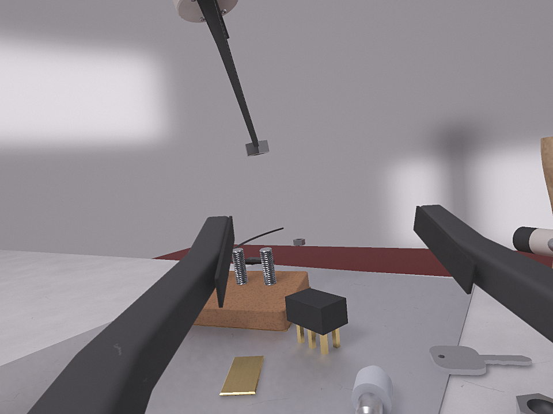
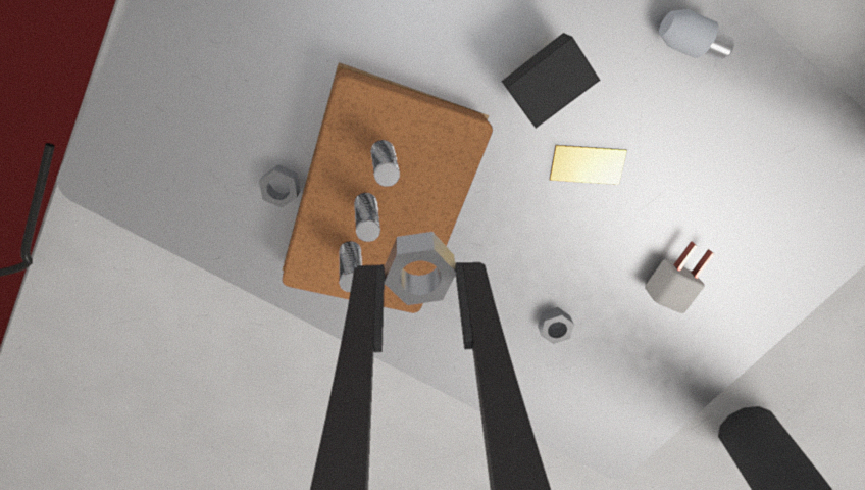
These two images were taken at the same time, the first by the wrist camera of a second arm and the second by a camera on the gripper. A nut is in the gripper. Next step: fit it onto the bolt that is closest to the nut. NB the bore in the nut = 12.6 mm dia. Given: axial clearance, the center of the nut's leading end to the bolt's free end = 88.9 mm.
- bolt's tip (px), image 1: (265, 249)
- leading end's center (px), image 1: (258, 154)
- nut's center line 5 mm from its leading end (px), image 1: (257, 148)
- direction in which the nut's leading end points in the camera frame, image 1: [0.20, 0.98, 0.09]
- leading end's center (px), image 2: (419, 259)
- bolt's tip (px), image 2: (387, 175)
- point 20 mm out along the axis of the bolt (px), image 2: (390, 192)
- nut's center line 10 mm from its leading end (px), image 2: (420, 277)
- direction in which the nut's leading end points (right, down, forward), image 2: [-0.05, -0.54, 0.84]
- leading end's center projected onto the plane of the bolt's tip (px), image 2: (395, 162)
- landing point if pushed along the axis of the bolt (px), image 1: (271, 249)
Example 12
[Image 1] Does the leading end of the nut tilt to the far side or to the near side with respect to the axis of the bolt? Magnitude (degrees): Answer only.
6 degrees to the near side
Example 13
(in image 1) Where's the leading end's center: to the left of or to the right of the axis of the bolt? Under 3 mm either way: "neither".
right
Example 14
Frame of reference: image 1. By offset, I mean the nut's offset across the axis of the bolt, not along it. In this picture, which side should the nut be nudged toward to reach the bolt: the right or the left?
It should be nudged toward the left.
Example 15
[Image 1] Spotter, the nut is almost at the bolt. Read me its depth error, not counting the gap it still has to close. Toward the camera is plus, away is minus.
+5 mm
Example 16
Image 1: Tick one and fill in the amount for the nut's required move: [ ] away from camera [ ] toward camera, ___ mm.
Away from camera, 5 mm
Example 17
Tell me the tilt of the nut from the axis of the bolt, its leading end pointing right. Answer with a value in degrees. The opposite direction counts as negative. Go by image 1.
+4
